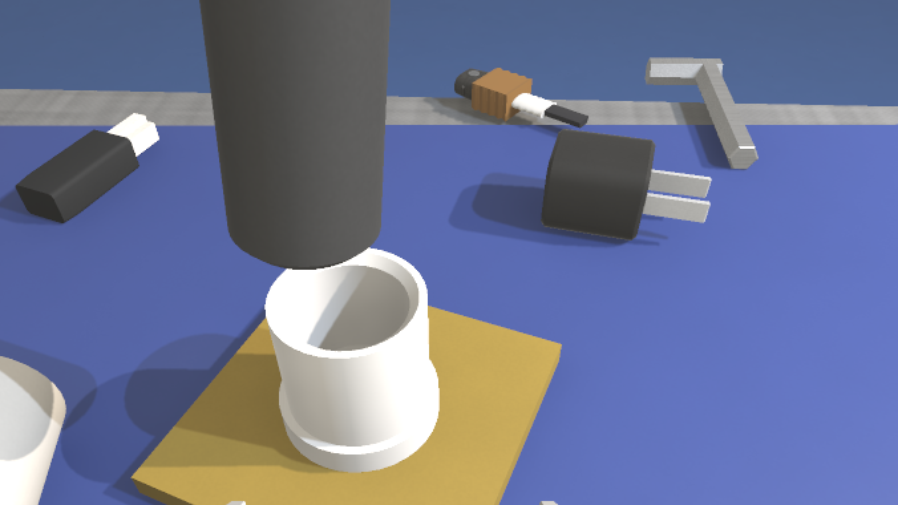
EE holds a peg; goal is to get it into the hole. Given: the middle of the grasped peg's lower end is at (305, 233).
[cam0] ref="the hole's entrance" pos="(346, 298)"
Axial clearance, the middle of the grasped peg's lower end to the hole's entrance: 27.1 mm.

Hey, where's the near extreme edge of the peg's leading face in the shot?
(310, 269)

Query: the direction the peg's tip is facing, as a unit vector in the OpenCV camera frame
[-0.06, 0.75, 0.66]

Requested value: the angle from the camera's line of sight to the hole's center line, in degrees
47.7 deg

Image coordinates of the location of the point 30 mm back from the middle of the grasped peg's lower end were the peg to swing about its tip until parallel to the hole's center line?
(272, 43)

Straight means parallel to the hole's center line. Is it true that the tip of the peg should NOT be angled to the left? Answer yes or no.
yes

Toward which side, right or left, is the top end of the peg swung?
right

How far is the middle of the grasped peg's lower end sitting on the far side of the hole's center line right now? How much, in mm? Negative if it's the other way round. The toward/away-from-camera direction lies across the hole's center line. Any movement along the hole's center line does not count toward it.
-13.5

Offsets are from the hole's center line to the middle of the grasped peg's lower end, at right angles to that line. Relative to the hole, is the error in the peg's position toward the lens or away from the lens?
Toward the lens

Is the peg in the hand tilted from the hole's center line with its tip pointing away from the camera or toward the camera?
Toward

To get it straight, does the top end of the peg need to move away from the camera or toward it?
Toward
